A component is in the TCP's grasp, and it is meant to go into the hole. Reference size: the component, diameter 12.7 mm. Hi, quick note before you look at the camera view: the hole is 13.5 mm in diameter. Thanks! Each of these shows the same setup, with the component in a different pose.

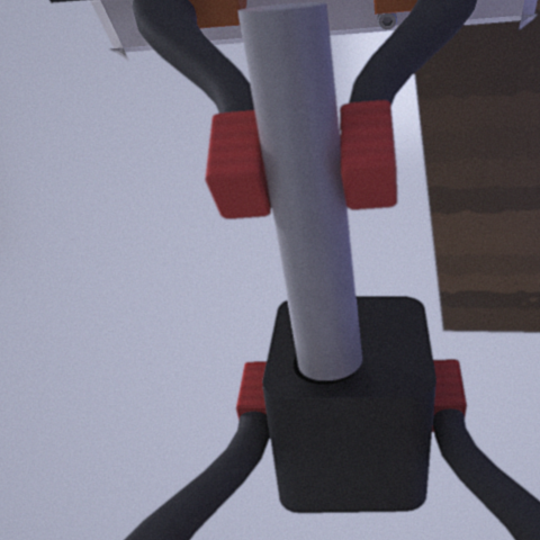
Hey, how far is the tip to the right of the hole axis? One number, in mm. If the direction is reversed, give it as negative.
+1.0

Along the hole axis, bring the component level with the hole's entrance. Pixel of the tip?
(330, 368)

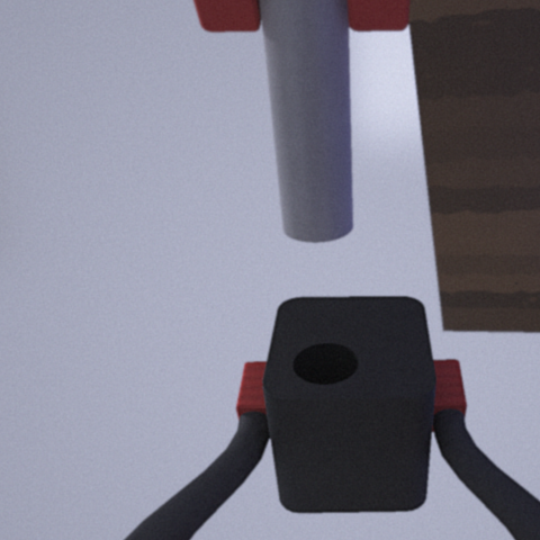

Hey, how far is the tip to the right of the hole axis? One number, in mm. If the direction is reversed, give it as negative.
+0.1

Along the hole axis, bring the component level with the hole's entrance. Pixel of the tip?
(325, 354)

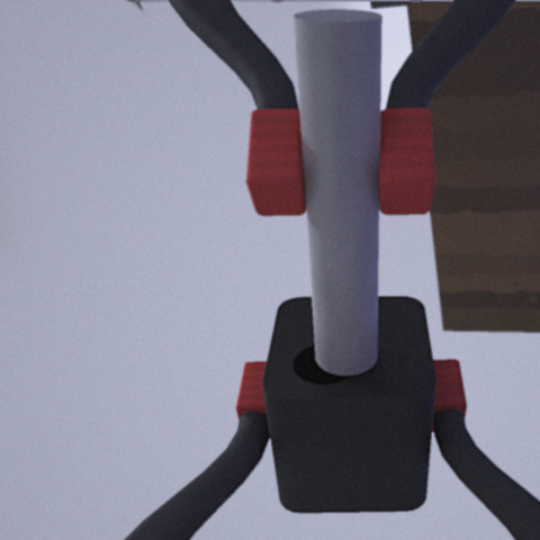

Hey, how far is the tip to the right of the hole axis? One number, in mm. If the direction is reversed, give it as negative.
+4.3

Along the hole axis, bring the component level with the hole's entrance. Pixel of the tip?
(346, 357)
